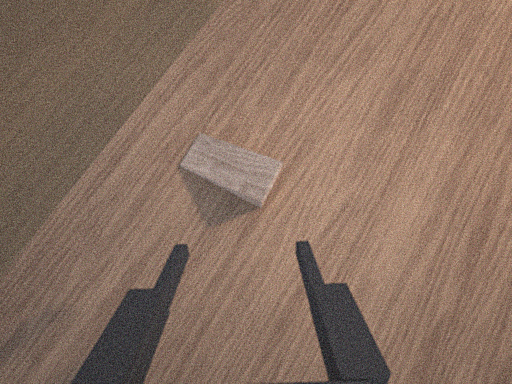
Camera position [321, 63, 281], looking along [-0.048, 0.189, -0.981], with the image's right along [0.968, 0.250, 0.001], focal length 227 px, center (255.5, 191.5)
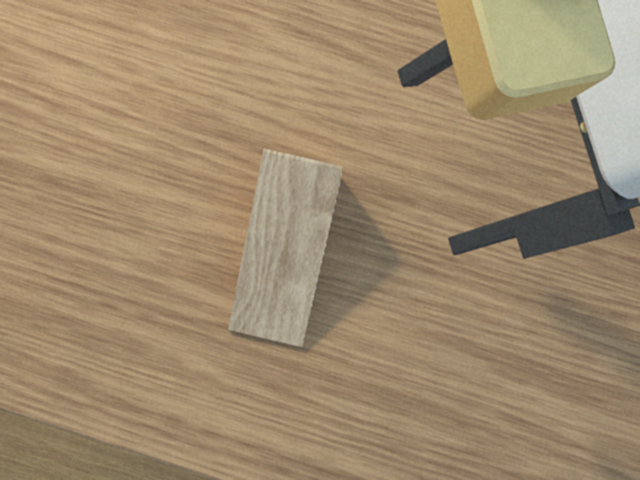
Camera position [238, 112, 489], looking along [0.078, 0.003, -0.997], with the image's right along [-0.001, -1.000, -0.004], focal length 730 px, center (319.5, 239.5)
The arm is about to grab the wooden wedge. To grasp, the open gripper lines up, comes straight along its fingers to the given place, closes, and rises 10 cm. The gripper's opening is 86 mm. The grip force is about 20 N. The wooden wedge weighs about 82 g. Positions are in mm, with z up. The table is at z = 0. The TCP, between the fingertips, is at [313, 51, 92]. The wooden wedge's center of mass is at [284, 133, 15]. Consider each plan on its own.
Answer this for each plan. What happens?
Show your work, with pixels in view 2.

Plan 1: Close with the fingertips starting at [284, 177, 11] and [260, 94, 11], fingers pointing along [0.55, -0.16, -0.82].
Open fingertips: [223, 227] and [349, 263]
Their height above the table: 11 mm
Way in: clear.
The fingers overlap it by 16 mm from their tips.
Width at the pads: 50 mm
Once gripped, the pads press on it head-on.
Weight: about 82 g
Center of mass: [290, 226]
The pads can hold that.
Answer: It's held firmly, and lifts cleanly.

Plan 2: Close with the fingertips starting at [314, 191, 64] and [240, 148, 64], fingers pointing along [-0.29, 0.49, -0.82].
Open fingertips: [188, 168] and [261, 294]
Their height above the table: 64 mm
Way in: clear.
Between the pads: nothing. They close 37 mm to the side of it.
Answer: The fingers miss it, and close on air.

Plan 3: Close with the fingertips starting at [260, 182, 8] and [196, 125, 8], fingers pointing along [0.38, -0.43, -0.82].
Open fingertips: [216, 263] and [303, 361]
Their height above the table: 8 mm
Way in: clear.
The fingers overlap it by 6 mm from their tips.
They meet a corner or a slope.
That's too steep for friction to hold.
Answer: It slips out as the fingers close.

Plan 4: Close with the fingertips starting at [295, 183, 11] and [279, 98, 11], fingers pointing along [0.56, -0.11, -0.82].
Open fingertips: [215, 210] and [343, 235]
Their height above the table: 11 mm
Way in: clear.
The fingers overlap it by 20 mm from their tips.
Width at the pads: 50 mm
Once gripped, the pads press on it head-on.
Weight: about 82 g
Center of mass: [290, 226]
The pads can hold that.
Answer: It's held firmly, and lifts cleanly.

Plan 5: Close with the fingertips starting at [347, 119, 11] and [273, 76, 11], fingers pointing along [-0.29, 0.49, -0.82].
Open fingertips: [311, 133] and [378, 244]
Their height above the table: 11 mm
Way in: clear.
The fingers overlap it by 14 mm from their tips.
They meet a corner or a slope.
That's too steep for friction to hold.
Answer: It slips out as the fingers close.

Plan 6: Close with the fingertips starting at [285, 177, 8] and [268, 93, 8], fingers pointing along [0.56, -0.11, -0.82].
Open fingertips: [224, 226] and [352, 251]
Their height above the table: 8 mm
Way in: clear.
The fingers overlap it by 20 mm from their tips.
Width at the pads: 50 mm
Once gripped, the pads press on it head-on.
Weight: about 82 g
Center of mass: [290, 226]
The pads can hold that.
Answer: It's held firmly, and lifts cleanly.

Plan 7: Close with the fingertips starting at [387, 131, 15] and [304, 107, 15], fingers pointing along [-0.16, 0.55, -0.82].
Open fingertips: [293, 72] and [329, 195]
Their height above the table: 15 mm
Way in: a finger hits the wooden wedge at [337, 190].
Answer: A finger hits the wooden wedge on the way in.

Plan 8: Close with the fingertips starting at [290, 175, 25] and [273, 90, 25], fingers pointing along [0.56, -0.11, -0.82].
Open fingertips: [225, 216] and [357, 241]
Their height above the table: 25 mm
Way in: clear.
The fingers overlap it by 5 mm from their tips.
Width at the pads: 50 mm
Once gripped, the pads press on it head-on.
Weight: about 82 g
Center of mass: [290, 226]
The pads can hold that.
Answer: It's held firmly, and lifts cleanly.
